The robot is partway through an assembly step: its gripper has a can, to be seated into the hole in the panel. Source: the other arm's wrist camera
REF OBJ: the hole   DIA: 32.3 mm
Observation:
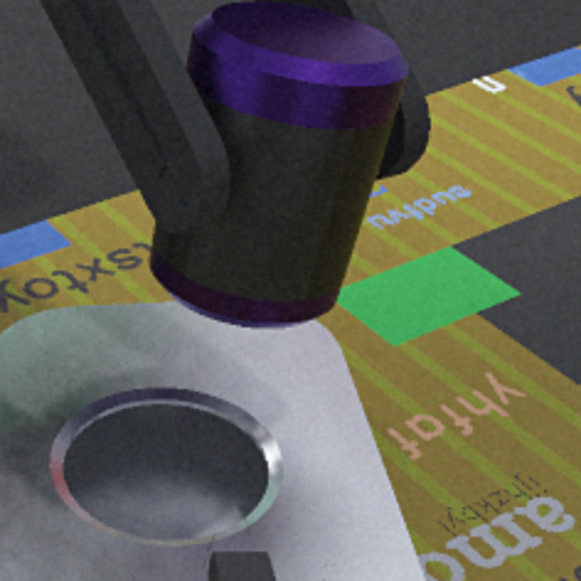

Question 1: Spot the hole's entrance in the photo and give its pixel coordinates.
(165, 461)
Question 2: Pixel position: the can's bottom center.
(240, 287)
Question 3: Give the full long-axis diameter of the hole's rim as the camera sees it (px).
207 px
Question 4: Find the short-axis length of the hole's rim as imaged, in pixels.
140 px
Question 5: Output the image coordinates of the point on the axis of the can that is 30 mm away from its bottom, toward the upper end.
(291, 83)
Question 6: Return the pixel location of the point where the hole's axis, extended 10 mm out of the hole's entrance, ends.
(169, 412)
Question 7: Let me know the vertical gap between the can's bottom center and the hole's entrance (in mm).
22.4 mm
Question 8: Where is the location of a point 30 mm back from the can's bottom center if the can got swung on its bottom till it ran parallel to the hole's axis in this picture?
(263, 93)
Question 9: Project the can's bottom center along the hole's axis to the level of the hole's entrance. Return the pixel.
(226, 403)
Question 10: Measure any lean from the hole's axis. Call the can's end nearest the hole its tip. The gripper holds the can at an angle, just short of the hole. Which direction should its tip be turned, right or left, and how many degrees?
Right, 7 degrees
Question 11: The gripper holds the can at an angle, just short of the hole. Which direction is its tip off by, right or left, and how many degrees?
Left, 7 degrees
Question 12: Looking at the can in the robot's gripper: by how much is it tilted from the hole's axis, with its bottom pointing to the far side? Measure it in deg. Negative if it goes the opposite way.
-8
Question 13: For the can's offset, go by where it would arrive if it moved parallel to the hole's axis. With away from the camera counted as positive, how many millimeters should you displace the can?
-15.3 mm
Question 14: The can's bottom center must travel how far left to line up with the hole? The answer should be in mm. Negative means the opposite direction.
8.6
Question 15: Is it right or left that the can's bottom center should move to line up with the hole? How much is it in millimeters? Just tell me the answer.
left, 8.6 mm
